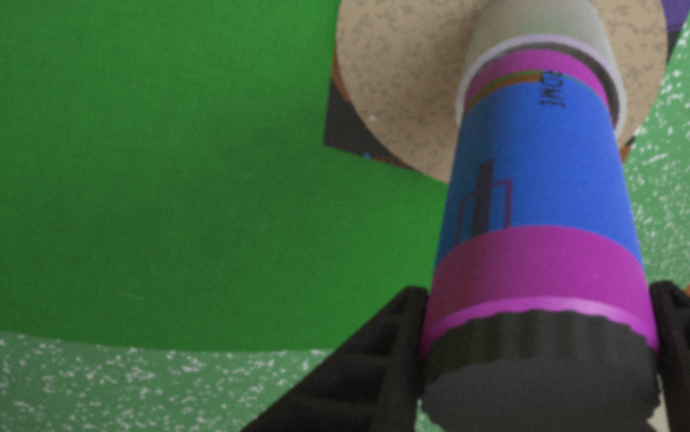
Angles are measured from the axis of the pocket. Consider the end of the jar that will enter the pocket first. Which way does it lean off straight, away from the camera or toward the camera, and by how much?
Toward the camera, 3°
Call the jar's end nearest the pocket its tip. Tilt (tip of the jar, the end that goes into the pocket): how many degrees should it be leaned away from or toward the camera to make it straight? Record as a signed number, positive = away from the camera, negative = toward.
3°
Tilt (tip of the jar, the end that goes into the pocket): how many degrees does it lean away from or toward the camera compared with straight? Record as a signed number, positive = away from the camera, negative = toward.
-3°
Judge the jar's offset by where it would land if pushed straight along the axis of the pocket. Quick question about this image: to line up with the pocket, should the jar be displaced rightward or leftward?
It should be displaced rightward.
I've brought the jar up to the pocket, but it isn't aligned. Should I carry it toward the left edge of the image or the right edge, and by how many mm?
The right edge, 2 mm
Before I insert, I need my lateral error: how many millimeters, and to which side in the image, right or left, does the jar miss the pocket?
2 mm, left
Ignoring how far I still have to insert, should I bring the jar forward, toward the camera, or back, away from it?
I should bring it back.
